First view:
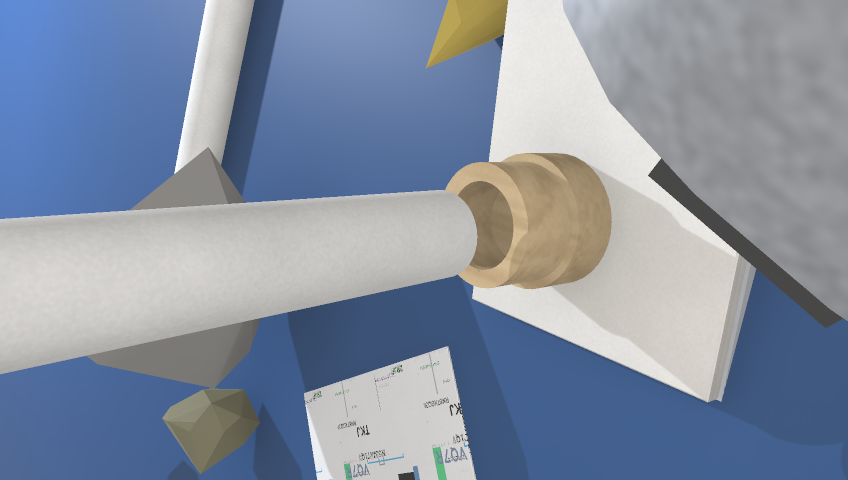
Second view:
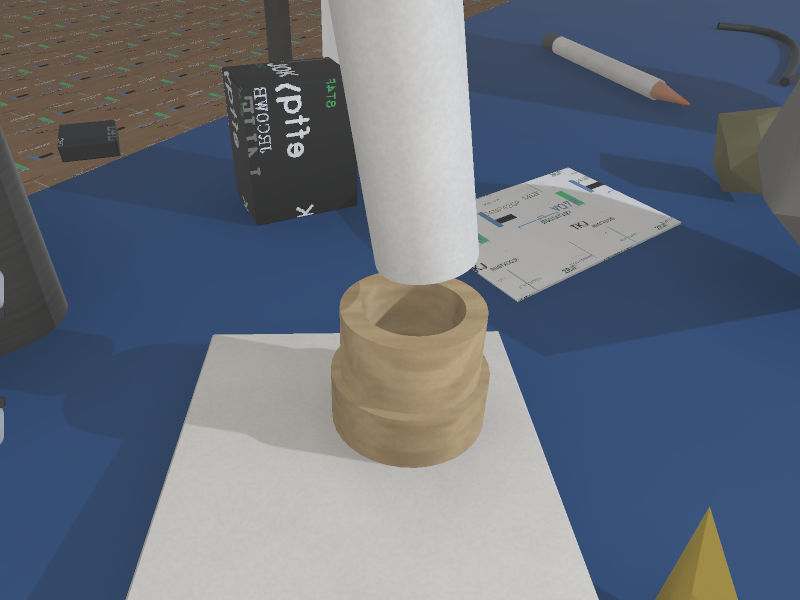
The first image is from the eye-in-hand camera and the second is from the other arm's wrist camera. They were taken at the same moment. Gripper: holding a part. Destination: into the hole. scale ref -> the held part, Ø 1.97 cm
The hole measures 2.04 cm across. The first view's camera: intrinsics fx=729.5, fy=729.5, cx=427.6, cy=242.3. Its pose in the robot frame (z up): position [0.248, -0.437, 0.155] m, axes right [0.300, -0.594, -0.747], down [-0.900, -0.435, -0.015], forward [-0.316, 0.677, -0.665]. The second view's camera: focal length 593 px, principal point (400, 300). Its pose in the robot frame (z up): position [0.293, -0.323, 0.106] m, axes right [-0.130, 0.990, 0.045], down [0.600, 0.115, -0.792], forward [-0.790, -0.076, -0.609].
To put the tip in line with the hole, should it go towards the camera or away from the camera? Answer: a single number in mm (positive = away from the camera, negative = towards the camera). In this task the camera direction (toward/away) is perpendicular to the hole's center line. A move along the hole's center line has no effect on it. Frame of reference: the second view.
-2
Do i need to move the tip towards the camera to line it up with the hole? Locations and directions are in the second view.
Yes
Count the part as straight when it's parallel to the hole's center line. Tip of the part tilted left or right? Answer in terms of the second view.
Right
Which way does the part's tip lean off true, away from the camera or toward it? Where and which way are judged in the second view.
Away
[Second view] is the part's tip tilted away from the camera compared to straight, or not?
yes
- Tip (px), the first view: (441, 234)
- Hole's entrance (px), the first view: (480, 225)
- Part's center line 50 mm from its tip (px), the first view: (258, 259)
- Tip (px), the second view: (426, 256)
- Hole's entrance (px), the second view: (414, 305)
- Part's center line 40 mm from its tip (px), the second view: (399, 29)
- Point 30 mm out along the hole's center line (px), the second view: (423, 155)
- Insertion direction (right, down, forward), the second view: [-0.04, 0.85, 0.53]
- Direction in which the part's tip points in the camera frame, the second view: [0.13, 0.82, 0.56]
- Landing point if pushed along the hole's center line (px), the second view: (423, 301)
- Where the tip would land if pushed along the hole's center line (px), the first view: (473, 230)
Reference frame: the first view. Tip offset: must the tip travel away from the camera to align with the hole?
No
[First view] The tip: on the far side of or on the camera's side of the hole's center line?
Far side
